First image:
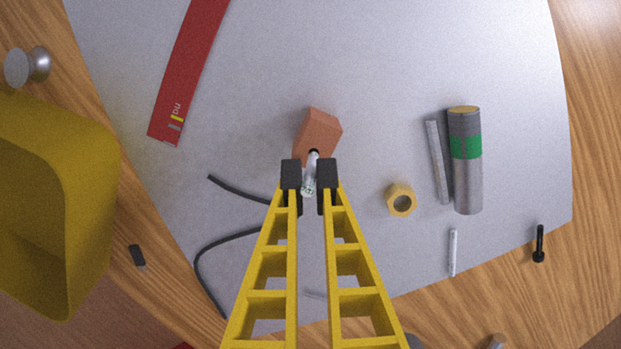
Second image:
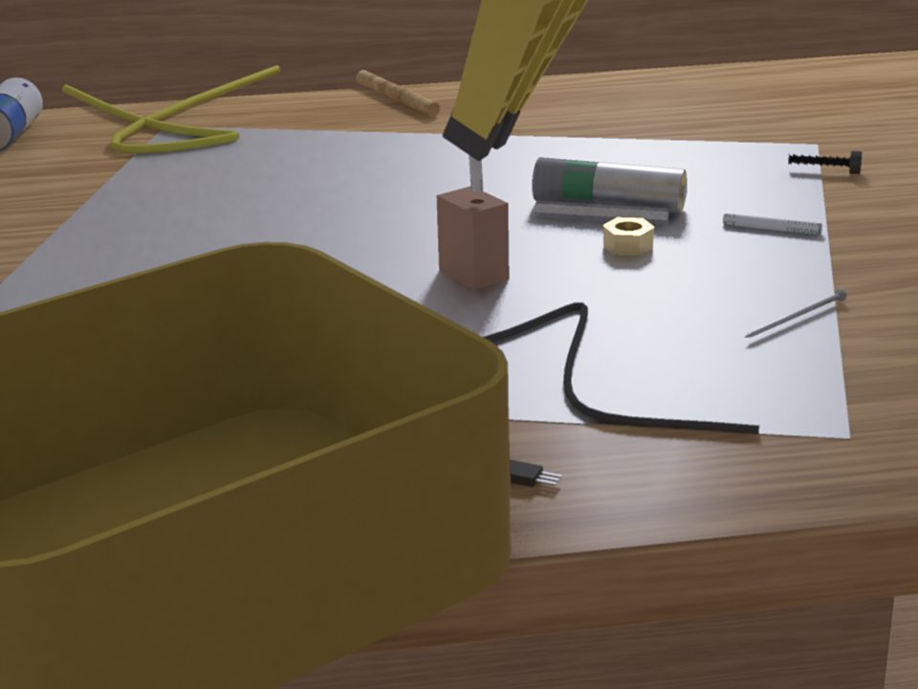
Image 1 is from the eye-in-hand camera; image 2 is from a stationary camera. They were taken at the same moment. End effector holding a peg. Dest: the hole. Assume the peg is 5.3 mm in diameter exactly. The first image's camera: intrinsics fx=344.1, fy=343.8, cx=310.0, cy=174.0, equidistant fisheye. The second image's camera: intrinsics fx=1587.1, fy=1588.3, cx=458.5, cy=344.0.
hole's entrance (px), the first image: (313, 153)
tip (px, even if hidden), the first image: (313, 156)
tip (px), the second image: (477, 190)
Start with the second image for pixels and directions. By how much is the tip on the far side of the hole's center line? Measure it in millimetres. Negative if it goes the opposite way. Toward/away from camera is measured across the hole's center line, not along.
-0.1
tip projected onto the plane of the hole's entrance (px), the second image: (477, 201)
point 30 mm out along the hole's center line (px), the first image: (315, 173)
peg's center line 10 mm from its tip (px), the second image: (475, 168)
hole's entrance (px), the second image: (477, 201)
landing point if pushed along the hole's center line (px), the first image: (313, 153)
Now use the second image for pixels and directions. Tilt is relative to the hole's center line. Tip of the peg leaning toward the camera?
No
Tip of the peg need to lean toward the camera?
Yes
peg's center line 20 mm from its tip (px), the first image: (311, 170)
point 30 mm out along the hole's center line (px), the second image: (475, 132)
